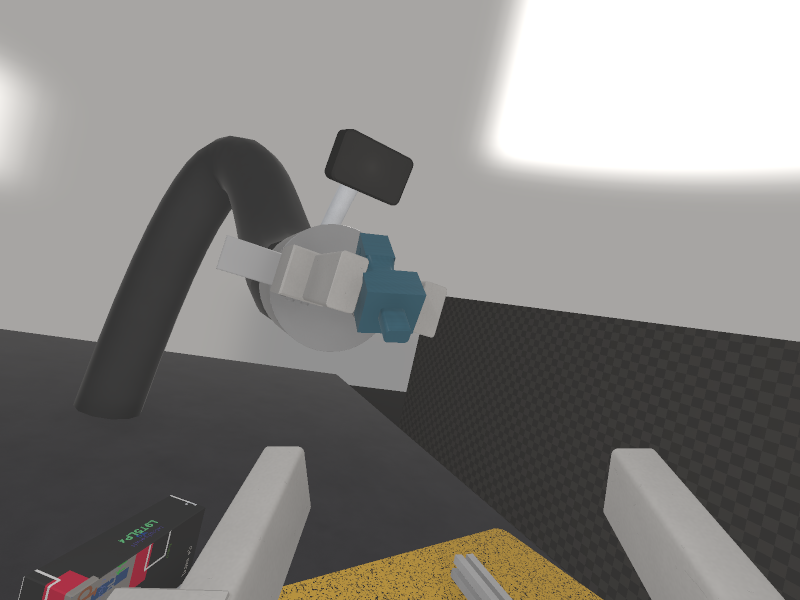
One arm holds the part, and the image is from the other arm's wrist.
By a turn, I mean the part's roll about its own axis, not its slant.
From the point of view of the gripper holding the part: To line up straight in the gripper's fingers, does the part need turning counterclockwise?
yes
